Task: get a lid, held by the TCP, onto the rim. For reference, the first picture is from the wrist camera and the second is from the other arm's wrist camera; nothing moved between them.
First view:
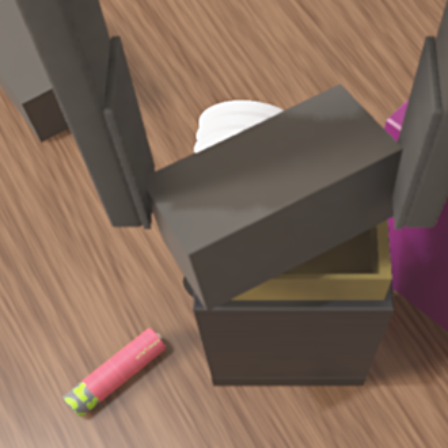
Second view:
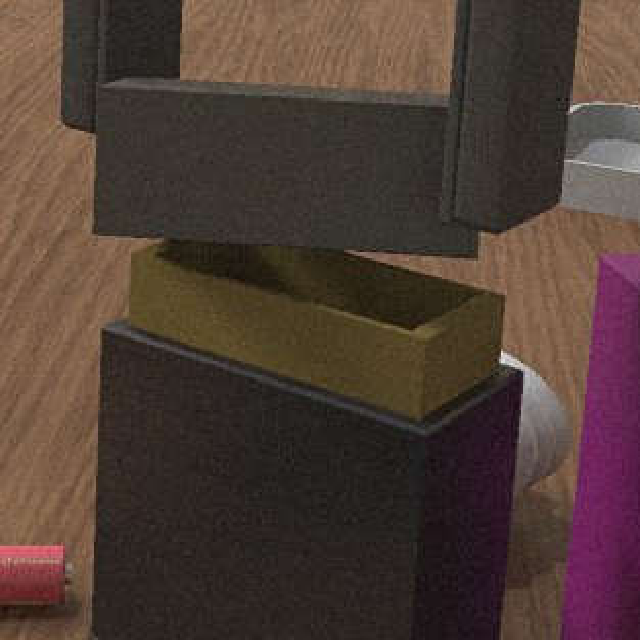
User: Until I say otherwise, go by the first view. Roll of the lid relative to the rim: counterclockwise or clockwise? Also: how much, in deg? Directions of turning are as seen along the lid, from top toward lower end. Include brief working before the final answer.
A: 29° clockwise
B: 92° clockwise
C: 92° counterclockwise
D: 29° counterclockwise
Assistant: Across its lower end, its midline runs from [184, 275] to [366, 185]
Matched to the rim, that would run from [175, 236] to [383, 222]
So it's rolled about 29° counterclockwise
Answer: D
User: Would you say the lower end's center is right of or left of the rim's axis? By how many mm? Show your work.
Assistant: Lower end at [277, 229], rim at [294, 240]
Gap along the axis ≈ 5.5 mm
Pushed straight on, it lands at [277, 241]
Its miss has a component of 17.0 px left
Scale that way ≈ 3.49 px/mm
Offset = 17.0 / 3.49 = 4.9 mm
Answer: 4.9 mm left
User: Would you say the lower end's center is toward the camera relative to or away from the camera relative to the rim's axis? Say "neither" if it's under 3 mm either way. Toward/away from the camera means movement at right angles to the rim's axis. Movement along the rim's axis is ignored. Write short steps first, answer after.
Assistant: The first view: lower end at [277, 229], rim at [294, 240]
The second view: lower end at [290, 233], rim at [315, 273]
Let g be the gap along the axis, d the offset away from the first view's camera, and s the offset to the right in the first view
s ≈ -4.9 mm
In the first view it looks 2.7 mm out along the axis: 0.56 g + 0.83 d + 0.02 s = 2.7
In the second view it looks 6.0 mm out along the axis: 0.94 g + 0.27 d - 0.19 s = 6.0
Solving: g = 5.5 mm, d = -0.3 mm
Answer: neither
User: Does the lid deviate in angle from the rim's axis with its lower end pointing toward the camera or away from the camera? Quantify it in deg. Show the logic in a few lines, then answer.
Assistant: Lower end at [277, 229]
20 mm back along its center line: [270, 171]
If it were straight, that would be at [278, 179]
The difference has a component of 8.9 px away from the camera
At about 3.41 px/mm, that's 8.9 / 3.41 = 2.6 mm
Its top leans asin(2.6 / 20) = 7° that way, so its lower end points toward the camera
Answer: 7° toward
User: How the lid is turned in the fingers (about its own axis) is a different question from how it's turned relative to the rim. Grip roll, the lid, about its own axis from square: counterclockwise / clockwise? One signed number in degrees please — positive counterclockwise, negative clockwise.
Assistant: 29
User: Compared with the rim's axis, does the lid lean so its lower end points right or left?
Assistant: right
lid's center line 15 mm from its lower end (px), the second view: [295, 138]
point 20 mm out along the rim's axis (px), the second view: [323, 150]
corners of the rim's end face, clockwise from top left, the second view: [130, 252], [223, 219], [506, 295], [426, 340]
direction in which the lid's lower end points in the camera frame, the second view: [-0.05, 1.00, 0.06]
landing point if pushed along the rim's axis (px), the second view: [288, 266]
